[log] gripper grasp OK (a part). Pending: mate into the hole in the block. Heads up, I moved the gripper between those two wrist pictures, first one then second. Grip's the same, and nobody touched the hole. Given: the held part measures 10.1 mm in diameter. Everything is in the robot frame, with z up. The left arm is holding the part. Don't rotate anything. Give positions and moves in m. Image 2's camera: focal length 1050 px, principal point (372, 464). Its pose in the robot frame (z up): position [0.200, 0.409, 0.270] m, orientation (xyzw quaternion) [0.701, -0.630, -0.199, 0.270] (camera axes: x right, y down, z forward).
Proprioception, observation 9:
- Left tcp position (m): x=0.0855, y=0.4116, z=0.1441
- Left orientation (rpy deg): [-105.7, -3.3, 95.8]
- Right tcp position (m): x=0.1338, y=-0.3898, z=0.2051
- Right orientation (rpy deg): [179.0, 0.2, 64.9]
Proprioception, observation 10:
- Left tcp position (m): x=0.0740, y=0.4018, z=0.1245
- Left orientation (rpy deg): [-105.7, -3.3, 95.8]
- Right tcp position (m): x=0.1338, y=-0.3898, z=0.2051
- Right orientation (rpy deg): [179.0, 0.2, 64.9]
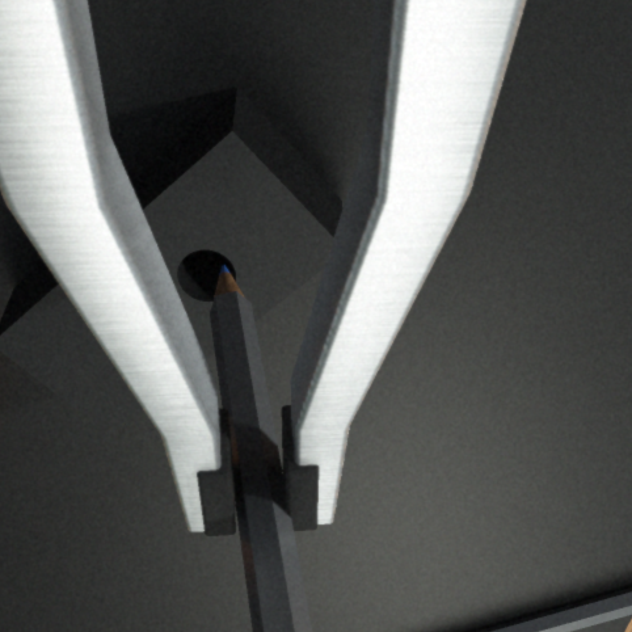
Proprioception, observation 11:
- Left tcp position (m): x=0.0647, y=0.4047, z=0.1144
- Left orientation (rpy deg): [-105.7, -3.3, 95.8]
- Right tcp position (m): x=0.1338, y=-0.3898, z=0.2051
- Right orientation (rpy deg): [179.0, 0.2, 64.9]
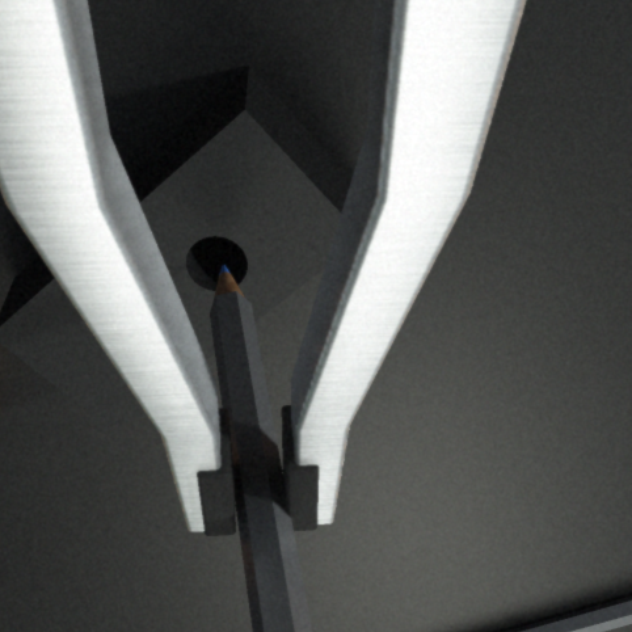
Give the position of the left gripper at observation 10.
x=0.0740, y=0.4018, z=0.1245
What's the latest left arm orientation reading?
[-105.7, -3.3, 95.8]
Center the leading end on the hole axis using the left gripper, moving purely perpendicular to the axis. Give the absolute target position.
x=0.0620, y=0.4066, z=0.1144
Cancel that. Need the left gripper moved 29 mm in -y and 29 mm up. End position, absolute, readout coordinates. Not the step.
x=0.0647, y=0.3757, z=0.1434
